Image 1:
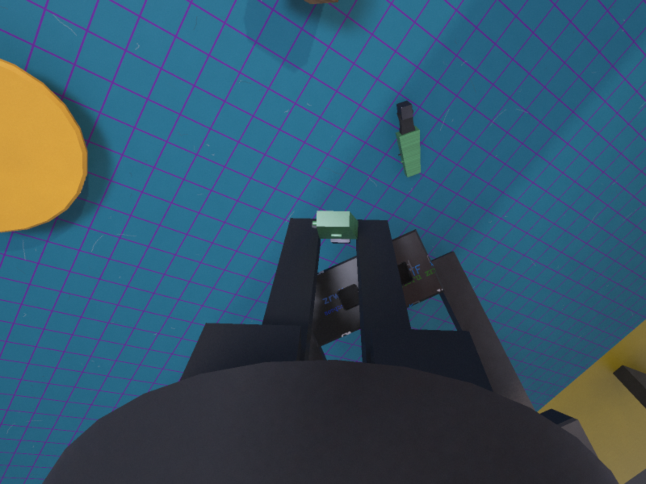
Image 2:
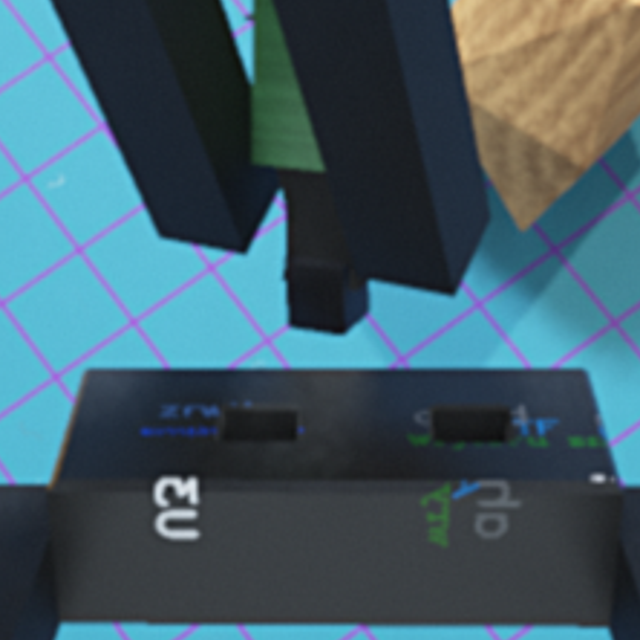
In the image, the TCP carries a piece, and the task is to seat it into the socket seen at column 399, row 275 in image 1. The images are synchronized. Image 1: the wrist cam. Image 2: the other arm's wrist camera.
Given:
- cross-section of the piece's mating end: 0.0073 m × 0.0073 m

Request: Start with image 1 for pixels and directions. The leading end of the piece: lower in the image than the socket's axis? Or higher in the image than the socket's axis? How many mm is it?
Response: Higher, 16 mm
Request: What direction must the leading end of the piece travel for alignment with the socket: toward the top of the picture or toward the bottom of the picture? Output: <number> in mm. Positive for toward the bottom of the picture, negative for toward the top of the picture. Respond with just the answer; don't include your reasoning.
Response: 16
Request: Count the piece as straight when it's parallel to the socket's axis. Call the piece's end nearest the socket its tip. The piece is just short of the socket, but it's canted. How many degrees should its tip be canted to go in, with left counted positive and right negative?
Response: +2°
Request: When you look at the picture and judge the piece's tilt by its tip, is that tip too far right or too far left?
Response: The tip is too far right.
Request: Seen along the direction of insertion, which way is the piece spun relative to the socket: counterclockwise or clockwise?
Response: It's spun clockwise.
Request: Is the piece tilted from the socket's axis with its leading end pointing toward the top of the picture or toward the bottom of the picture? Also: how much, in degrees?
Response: Up, 1°
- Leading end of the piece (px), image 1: [341, 234]
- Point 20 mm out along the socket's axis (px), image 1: [406, 273]
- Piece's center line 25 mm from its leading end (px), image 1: [337, 227]
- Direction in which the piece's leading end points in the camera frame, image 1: [0.09, 0.07, 0.99]
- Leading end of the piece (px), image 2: [329, 320]
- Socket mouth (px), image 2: [471, 423]
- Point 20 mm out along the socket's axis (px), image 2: [482, 231]
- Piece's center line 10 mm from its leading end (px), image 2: [325, 235]
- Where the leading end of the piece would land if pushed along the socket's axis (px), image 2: [329, 326]
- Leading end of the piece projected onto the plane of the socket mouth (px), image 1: [341, 234]
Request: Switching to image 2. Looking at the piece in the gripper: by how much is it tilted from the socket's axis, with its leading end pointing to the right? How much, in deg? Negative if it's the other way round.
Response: 3
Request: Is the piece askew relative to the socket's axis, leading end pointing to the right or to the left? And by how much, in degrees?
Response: Right, 3°
